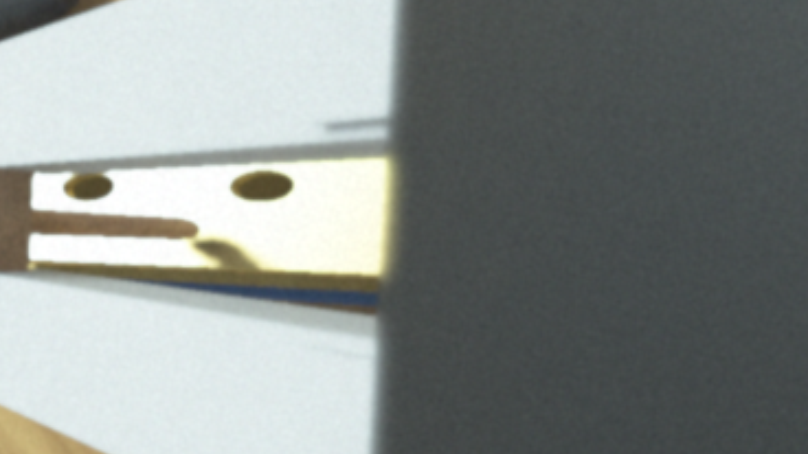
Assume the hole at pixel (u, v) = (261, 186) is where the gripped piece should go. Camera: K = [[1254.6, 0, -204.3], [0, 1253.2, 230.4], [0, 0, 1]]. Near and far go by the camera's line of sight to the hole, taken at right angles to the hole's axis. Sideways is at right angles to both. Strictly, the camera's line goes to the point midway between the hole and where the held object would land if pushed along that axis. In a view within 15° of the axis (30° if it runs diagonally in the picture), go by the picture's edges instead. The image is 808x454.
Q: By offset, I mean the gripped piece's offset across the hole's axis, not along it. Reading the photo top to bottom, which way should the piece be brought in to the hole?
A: Toward the top

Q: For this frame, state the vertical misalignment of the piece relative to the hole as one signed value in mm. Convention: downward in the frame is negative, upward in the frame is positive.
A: -10.2 mm

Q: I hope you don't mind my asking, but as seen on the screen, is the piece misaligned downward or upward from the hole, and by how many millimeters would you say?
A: Downward, 10.2 mm

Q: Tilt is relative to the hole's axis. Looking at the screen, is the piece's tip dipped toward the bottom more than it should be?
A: No

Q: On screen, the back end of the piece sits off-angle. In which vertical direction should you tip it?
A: Up

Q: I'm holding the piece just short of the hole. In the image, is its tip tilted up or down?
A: Up

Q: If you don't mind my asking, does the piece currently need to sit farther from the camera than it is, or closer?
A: closer

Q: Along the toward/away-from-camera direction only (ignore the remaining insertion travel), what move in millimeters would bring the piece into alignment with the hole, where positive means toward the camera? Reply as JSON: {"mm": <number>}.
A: {"mm": 7.1}
